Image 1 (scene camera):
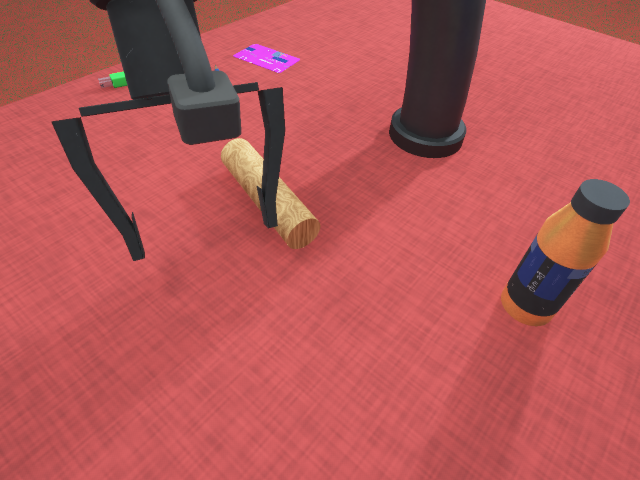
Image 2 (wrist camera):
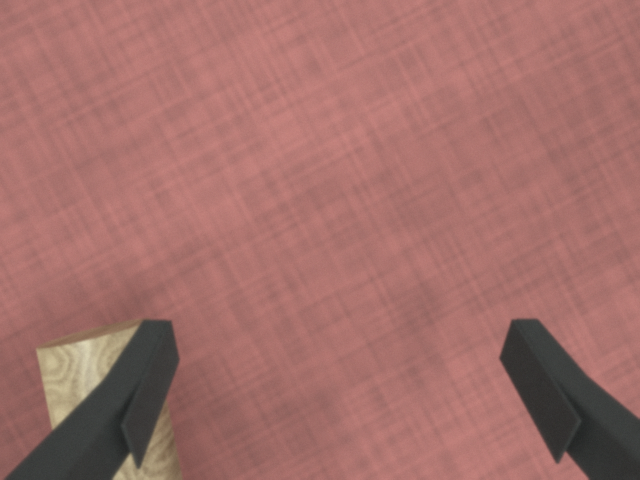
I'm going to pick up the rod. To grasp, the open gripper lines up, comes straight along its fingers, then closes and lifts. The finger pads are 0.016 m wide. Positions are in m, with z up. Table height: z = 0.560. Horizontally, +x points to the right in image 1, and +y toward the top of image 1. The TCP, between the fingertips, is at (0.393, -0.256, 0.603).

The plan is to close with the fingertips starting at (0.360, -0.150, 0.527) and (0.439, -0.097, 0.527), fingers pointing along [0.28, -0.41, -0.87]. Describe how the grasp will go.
A finger hits the table on the way in.
